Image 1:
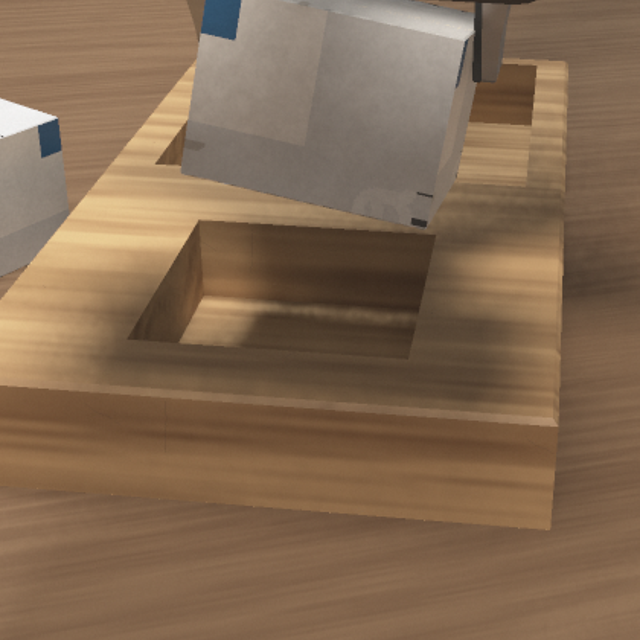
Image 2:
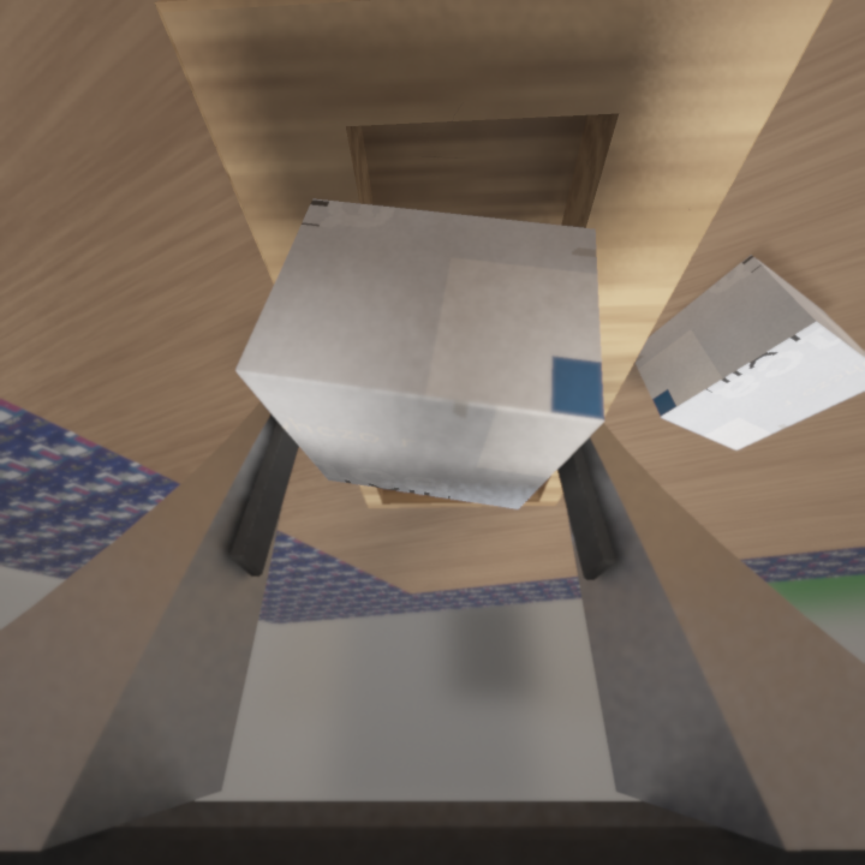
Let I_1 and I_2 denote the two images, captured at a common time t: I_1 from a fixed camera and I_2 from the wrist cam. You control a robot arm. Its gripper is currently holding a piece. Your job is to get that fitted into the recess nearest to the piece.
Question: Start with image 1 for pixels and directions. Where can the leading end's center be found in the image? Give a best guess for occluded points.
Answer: (328, 177)
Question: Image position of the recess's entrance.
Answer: (293, 282)
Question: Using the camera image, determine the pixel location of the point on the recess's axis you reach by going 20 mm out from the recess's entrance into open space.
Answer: (290, 173)
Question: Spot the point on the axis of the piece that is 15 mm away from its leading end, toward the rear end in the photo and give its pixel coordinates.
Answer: (345, 85)
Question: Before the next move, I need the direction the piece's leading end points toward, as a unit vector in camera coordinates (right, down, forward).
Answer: [-0.20, 0.93, 0.30]
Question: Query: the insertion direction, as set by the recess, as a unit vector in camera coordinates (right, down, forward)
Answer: [-0.02, 0.88, 0.47]
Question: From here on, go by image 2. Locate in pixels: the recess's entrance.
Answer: (473, 253)
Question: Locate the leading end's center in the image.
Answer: (445, 313)
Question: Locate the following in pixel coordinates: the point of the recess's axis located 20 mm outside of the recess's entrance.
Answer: (480, 312)
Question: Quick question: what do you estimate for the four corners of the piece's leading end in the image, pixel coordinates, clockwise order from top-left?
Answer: (313, 197), (595, 227), (525, 383), (360, 361)
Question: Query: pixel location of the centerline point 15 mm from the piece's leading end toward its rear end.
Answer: (433, 384)
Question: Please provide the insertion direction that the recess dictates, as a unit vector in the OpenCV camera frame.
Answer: [0.00, -0.81, 0.59]
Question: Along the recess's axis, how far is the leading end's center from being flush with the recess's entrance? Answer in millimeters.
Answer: 19.7 mm
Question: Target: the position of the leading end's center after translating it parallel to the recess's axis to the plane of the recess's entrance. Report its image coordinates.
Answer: (443, 255)
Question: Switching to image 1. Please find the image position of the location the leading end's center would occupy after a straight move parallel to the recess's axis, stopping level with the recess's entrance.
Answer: (330, 284)
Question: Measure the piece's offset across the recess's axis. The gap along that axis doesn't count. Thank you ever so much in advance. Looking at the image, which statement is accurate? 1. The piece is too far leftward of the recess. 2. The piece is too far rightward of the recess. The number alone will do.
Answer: 2
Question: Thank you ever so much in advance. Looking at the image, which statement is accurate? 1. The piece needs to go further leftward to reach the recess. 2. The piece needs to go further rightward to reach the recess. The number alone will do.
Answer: 1
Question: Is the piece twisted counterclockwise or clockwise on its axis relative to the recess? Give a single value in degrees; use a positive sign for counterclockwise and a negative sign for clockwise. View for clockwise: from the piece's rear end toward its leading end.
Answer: -3
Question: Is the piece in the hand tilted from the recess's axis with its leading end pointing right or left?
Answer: Left
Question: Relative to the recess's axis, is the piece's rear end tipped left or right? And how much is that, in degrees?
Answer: 11° right
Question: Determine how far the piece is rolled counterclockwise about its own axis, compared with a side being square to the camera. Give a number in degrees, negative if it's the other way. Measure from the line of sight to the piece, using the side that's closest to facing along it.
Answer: -10
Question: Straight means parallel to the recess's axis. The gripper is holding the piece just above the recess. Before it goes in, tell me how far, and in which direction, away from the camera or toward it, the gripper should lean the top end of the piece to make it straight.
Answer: 9 degrees, toward the camera
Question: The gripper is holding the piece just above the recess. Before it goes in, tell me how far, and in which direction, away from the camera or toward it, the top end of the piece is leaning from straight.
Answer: 9 degrees, away from the camera
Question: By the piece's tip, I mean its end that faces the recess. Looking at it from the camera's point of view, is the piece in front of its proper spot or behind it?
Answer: front
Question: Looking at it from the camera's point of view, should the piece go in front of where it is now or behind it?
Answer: behind
